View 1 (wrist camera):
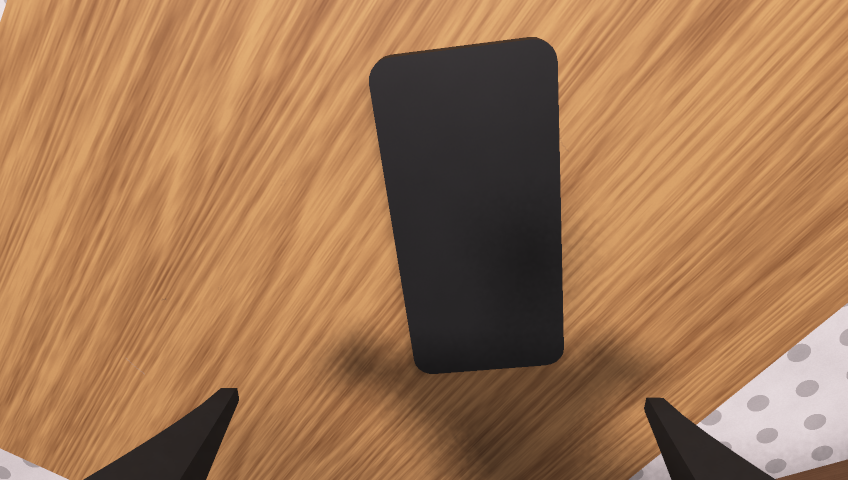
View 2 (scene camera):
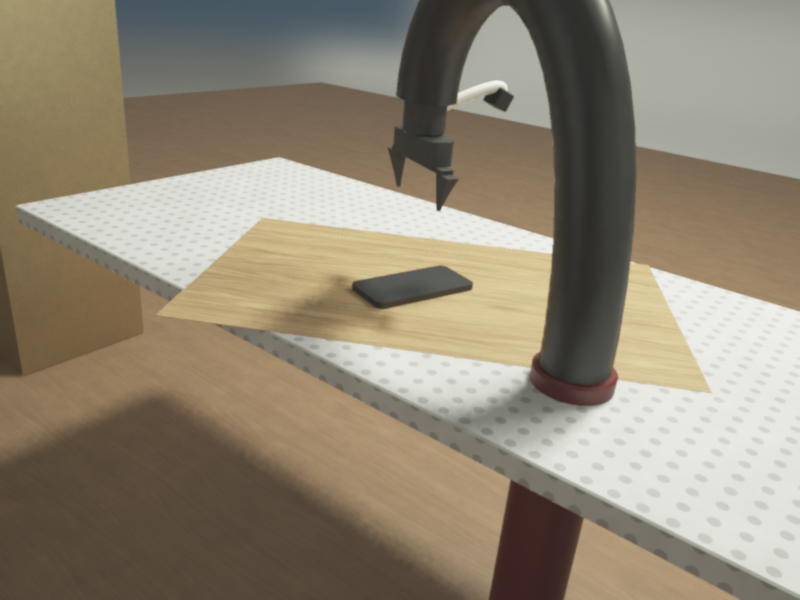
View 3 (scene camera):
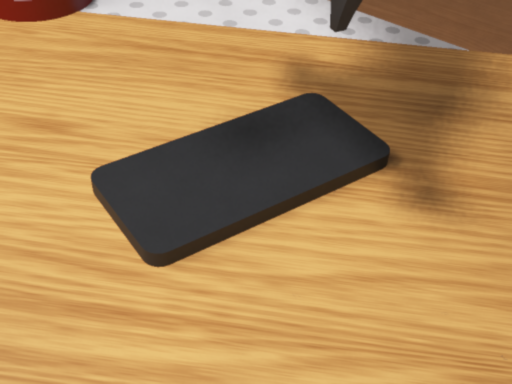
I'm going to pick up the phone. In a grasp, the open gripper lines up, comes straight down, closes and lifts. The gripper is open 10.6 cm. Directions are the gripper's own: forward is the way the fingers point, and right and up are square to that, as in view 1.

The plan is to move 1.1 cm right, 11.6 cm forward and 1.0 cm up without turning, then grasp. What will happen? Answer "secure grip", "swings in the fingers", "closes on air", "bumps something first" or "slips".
secure grip

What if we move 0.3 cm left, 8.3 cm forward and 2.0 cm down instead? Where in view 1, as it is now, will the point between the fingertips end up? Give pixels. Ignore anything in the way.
[434, 297]

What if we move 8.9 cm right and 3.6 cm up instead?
[832, 284]
